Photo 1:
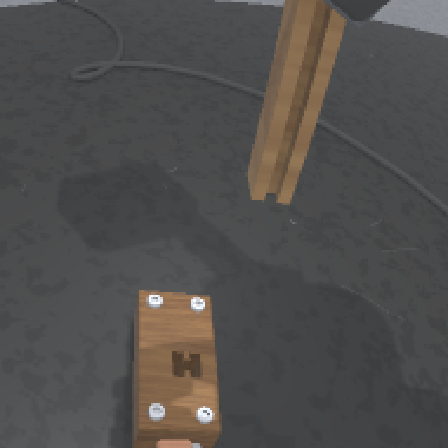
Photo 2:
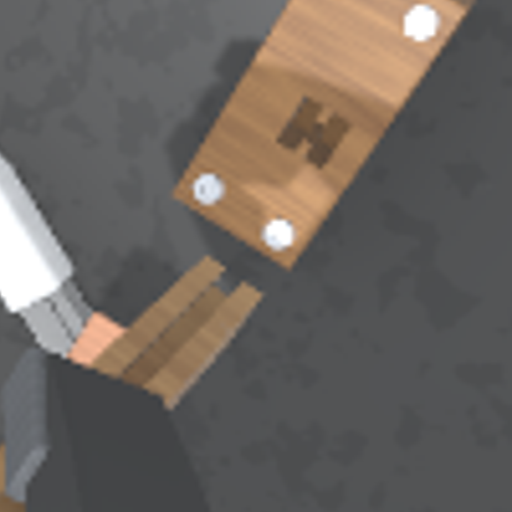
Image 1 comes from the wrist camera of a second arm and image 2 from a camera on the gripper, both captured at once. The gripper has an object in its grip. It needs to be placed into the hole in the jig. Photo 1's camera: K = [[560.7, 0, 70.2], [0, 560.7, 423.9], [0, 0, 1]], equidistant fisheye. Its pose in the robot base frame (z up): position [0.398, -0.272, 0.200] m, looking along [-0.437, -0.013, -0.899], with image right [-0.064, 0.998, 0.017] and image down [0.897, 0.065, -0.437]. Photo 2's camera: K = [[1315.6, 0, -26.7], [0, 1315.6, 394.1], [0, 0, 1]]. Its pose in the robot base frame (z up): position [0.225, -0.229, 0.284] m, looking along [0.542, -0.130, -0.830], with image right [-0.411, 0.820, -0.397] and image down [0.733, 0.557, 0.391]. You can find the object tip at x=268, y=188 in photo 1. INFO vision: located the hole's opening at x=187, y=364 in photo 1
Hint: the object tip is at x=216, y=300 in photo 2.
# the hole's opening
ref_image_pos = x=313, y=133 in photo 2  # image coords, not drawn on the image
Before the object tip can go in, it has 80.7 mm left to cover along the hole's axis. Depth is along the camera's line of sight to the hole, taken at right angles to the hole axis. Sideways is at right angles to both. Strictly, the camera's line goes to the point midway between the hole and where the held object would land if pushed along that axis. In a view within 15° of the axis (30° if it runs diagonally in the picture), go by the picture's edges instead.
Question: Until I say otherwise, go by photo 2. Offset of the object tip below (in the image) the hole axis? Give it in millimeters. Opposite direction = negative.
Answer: +3.8
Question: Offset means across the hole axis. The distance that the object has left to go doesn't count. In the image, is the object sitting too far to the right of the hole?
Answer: Yes
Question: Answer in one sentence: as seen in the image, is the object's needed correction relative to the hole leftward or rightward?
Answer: Its needed correction is leftward.
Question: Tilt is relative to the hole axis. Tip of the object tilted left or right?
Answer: Right
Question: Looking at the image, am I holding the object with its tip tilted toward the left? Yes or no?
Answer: No
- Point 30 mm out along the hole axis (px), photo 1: x=206, y=311
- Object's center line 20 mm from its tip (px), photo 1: x=287, y=118
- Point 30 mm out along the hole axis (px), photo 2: x=280, y=174
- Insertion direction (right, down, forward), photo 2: [0.40, -0.39, 0.83]
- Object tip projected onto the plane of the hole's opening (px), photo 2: x=323, y=154
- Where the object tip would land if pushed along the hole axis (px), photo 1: x=198, y=371
